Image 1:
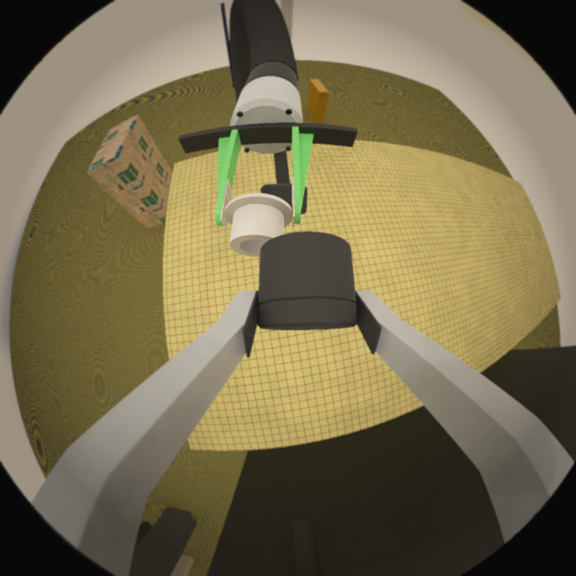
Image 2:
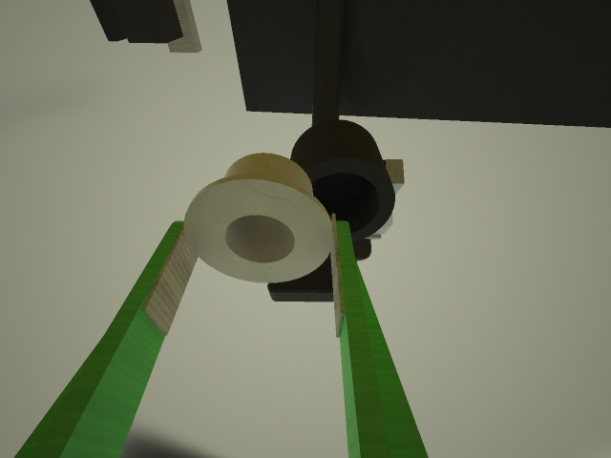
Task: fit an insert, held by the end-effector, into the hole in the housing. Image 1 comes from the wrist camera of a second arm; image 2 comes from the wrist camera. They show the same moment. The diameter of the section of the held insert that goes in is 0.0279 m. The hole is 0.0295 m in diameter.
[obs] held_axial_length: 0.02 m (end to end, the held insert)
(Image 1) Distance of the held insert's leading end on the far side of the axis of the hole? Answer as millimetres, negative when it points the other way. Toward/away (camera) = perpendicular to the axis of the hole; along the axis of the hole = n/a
+14
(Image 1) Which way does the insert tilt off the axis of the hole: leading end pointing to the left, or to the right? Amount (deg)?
left, 1°
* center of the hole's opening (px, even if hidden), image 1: x=305, y=253
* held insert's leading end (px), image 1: x=256, y=247
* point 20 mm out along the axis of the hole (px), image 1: x=304, y=215
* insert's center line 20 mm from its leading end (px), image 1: x=258, y=214
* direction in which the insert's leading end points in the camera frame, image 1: [-0.01, 0.97, -0.23]
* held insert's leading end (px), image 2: x=268, y=193
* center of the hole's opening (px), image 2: x=339, y=207
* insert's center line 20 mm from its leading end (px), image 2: x=260, y=239
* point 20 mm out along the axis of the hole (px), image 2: x=344, y=247
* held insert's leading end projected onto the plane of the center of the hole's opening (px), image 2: x=271, y=177
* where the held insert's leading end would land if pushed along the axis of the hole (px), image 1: x=255, y=263
